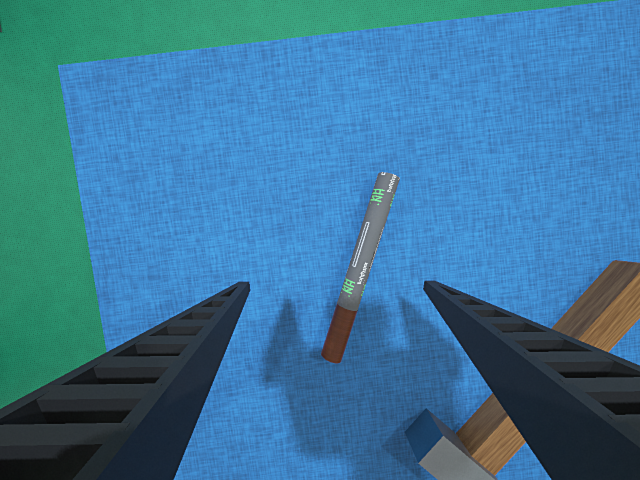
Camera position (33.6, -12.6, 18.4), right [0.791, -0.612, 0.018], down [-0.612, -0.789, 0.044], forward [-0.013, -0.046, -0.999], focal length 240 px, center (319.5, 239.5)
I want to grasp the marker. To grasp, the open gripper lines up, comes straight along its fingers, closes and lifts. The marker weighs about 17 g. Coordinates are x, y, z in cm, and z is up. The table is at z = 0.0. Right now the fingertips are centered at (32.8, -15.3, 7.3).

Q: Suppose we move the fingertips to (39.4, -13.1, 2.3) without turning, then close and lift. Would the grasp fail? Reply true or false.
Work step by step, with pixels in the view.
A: Open fingertips: (328, 181) and (449, 181)
Their height above the table: 2.3 cm
Way in: clear.
Between the pads: nothing. They close 0.7 cm short of it.
Answer: true

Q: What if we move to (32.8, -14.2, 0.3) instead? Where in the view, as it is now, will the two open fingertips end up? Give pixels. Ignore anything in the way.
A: (265, 252) and (373, 251)

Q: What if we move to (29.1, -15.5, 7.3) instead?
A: (189, 336) and (363, 335)

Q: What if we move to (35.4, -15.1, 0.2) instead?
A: (301, 240) and (407, 240)

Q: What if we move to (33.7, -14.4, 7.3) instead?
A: (253, 258) and (427, 257)
